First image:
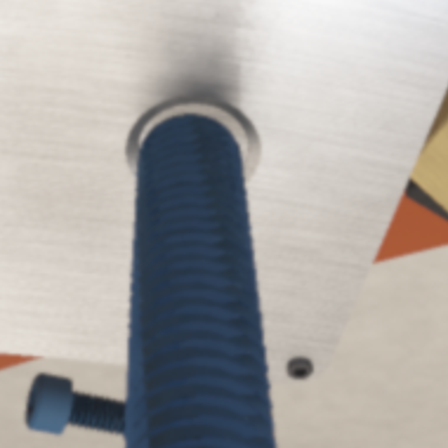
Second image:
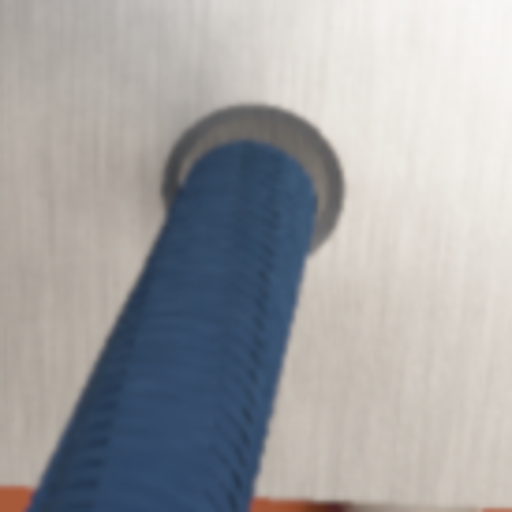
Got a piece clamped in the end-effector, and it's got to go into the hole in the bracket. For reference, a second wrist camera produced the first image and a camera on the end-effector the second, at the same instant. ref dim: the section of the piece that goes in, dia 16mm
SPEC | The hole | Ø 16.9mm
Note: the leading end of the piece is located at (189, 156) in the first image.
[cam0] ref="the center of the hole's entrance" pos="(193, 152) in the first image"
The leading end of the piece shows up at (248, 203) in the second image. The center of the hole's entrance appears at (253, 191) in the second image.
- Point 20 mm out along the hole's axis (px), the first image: (193, 234)
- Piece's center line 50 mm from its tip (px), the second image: (174, 416)
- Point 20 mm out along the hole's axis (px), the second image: (253, 260)
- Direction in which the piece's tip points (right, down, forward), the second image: [0.17, -0.50, 0.85]
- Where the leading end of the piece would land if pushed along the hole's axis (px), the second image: (248, 197)
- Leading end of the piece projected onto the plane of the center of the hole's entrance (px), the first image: (189, 149)

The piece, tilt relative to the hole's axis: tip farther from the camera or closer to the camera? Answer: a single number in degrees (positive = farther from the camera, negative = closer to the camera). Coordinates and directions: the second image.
0

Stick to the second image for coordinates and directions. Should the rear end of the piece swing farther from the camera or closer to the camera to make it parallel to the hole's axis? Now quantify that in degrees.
0°

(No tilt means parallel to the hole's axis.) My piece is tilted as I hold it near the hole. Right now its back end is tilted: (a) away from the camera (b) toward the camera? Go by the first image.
b
